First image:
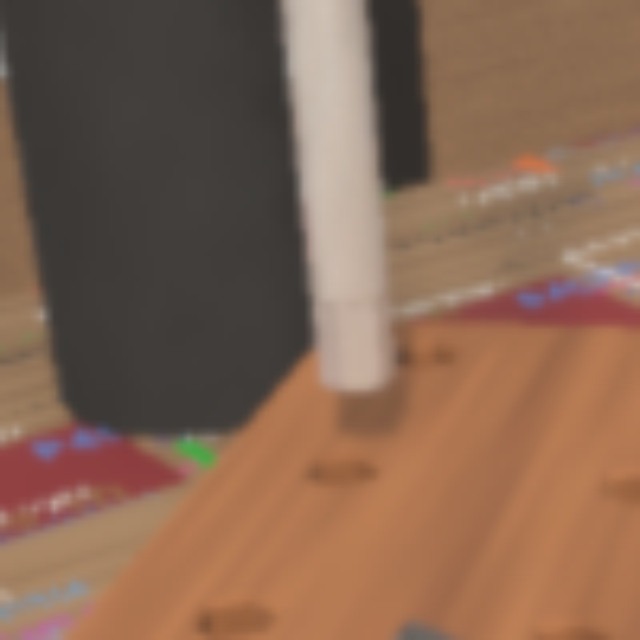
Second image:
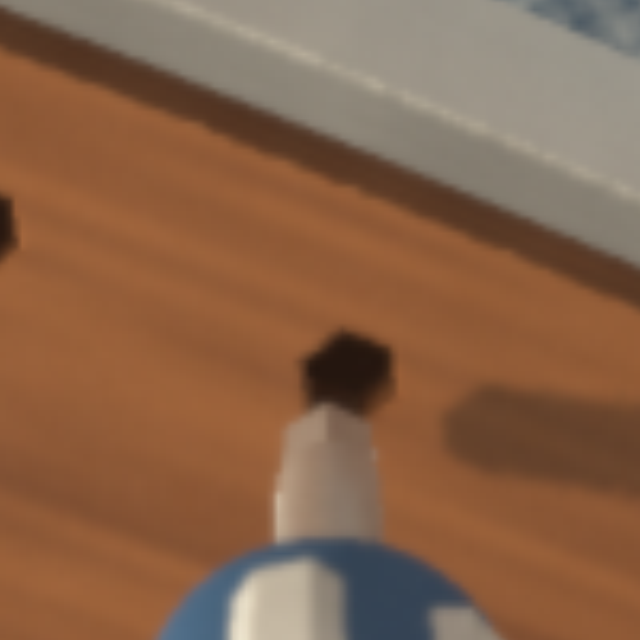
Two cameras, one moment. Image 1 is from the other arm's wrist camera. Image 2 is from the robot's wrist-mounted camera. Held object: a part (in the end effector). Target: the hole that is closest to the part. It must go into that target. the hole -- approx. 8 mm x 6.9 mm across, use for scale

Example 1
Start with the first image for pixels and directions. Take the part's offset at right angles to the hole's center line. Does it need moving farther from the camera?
Yes.

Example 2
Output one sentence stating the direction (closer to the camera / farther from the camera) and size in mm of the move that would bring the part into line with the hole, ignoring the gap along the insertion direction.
Move it 1.7 mm farther from the camera.

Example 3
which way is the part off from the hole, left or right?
right
